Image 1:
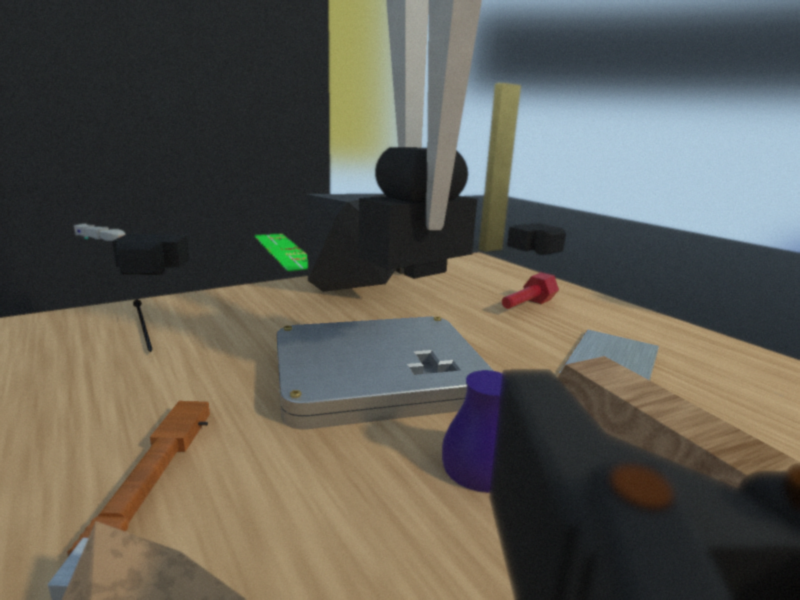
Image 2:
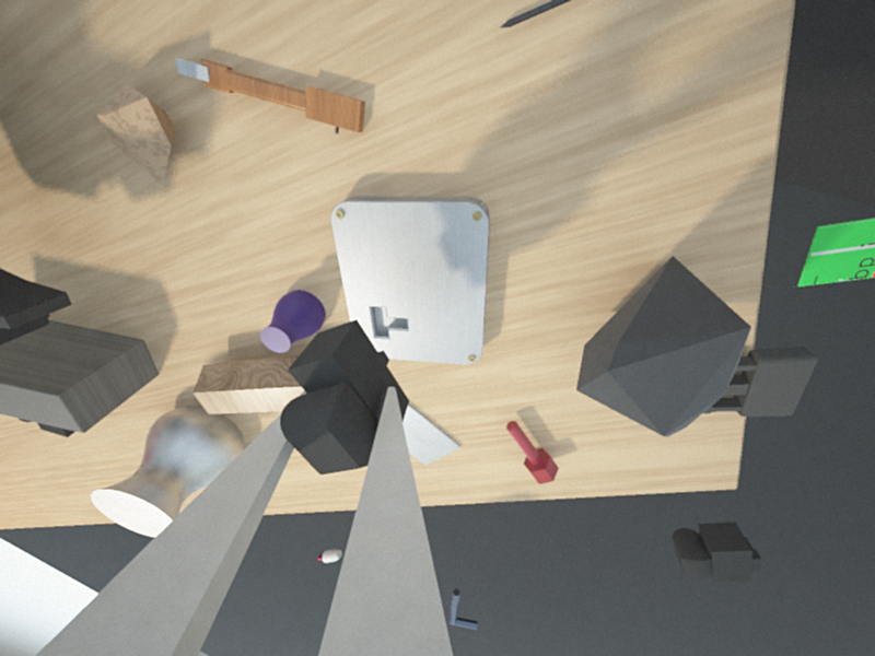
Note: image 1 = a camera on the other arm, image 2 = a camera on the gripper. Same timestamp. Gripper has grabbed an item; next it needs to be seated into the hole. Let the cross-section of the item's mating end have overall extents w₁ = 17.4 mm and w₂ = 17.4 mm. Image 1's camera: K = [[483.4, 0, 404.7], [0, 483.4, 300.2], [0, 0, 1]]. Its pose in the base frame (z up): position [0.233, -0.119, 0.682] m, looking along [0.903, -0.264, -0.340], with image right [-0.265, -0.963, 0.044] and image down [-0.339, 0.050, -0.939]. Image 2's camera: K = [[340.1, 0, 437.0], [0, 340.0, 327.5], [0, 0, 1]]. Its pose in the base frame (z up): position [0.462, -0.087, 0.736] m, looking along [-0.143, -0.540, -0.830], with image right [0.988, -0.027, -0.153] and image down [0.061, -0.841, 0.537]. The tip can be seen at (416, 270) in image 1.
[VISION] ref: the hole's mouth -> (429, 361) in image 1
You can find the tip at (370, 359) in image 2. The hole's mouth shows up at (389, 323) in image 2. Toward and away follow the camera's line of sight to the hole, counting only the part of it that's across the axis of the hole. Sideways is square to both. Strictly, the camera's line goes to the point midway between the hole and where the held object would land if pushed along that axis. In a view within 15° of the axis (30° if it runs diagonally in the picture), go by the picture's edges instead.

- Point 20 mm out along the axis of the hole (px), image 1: (432, 318)
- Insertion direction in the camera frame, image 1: [-0.04, 0.94, 0.34]
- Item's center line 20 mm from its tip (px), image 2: (353, 391)
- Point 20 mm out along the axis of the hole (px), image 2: (378, 345)
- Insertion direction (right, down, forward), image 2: [0.15, -0.54, 0.83]
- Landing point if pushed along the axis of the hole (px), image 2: (394, 312)
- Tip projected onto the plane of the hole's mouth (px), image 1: (411, 359)
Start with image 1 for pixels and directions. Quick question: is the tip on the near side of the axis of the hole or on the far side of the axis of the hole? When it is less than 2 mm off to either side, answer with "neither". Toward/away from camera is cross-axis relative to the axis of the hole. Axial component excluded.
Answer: neither
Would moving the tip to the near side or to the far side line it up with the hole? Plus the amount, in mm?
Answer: 1 mm to the near side
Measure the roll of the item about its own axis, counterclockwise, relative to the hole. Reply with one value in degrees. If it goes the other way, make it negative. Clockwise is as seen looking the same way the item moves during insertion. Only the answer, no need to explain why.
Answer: +24
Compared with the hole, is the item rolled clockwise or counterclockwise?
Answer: Counterclockwise
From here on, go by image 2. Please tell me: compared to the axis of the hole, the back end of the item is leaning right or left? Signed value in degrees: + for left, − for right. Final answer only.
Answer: 0
